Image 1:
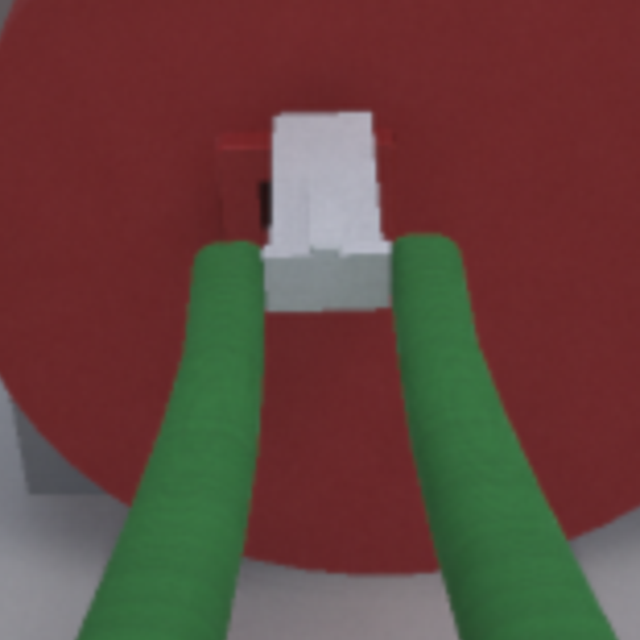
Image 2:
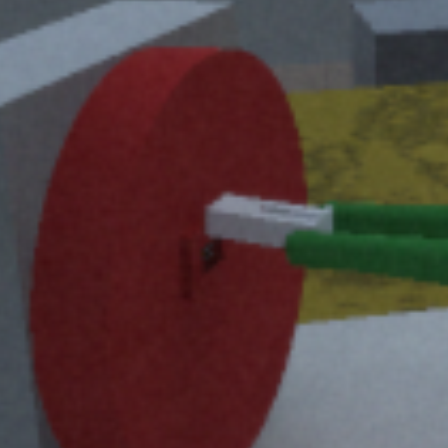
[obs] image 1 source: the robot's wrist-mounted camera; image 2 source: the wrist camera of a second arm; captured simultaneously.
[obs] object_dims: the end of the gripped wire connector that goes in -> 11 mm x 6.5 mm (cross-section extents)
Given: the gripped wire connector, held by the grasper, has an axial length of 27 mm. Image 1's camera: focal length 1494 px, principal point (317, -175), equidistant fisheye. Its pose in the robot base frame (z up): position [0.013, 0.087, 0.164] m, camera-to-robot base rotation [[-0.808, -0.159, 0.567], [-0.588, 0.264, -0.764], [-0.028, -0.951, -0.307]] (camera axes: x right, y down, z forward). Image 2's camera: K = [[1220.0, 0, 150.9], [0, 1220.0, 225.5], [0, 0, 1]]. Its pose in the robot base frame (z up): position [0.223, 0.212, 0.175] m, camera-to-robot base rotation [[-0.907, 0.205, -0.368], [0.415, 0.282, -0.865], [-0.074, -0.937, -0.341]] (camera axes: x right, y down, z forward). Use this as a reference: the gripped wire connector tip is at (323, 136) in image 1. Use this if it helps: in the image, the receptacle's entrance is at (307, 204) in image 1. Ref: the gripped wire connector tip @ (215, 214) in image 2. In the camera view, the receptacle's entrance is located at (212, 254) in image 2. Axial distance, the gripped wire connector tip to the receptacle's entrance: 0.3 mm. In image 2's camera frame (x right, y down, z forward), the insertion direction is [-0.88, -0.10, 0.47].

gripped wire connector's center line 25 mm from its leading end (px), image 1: (327, 269)
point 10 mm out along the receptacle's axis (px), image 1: (308, 252)
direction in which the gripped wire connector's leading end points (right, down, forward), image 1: [-0.01, -0.35, 0.94]
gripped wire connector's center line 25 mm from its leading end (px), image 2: (314, 230)
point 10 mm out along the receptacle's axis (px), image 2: (250, 258)
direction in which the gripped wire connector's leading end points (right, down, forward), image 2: [-0.88, -0.15, 0.46]
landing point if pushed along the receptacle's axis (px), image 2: (214, 214)
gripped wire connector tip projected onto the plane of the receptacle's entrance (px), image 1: (323, 135)

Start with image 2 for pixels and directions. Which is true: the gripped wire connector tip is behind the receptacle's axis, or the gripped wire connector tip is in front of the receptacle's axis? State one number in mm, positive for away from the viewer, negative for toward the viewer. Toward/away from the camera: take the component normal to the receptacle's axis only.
-1.7

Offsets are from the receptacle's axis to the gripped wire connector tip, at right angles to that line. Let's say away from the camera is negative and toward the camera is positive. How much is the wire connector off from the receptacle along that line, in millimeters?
+1.7 mm

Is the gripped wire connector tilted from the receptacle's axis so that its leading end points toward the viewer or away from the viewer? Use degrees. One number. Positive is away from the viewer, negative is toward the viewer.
-1

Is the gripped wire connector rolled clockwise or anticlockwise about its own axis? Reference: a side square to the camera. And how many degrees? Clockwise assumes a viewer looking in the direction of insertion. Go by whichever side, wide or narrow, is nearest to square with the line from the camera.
Unclear from this view: somewhere between 1° anticlockwise and 45° anticlockwise. A closer look or another angle would help.

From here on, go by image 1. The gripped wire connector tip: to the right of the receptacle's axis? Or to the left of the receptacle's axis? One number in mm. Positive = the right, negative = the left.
2.0

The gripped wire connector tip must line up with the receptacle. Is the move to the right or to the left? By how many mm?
left, 2.0 mm
